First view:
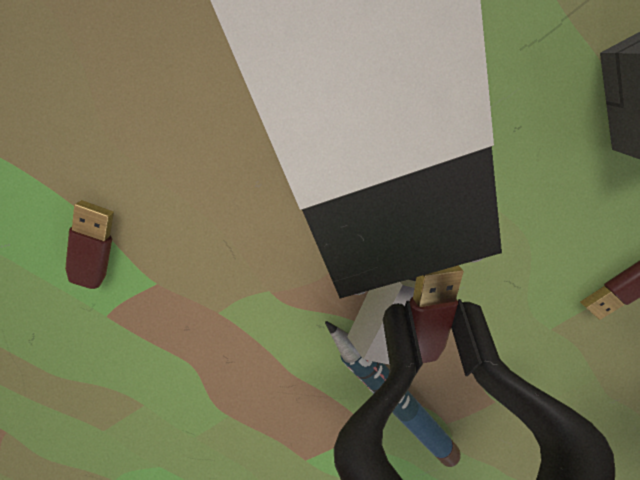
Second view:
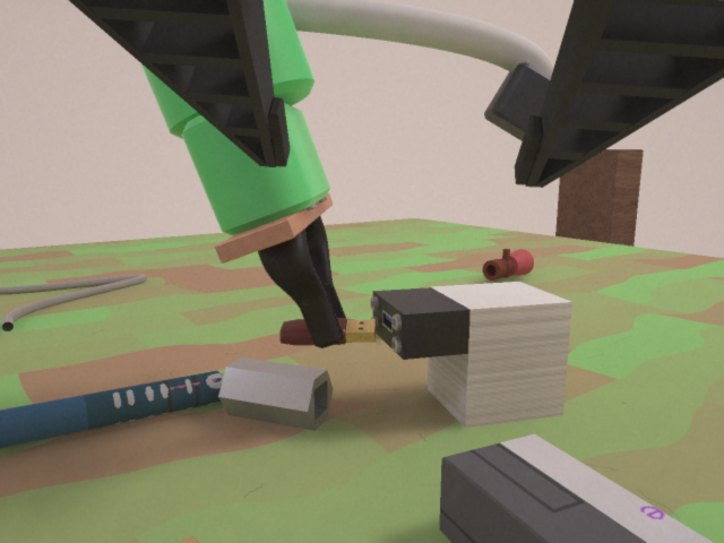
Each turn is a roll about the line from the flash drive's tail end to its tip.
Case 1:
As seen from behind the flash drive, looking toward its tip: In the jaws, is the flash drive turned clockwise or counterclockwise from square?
clockwise

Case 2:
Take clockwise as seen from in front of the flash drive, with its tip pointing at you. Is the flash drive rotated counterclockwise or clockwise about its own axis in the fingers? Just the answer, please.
counterclockwise
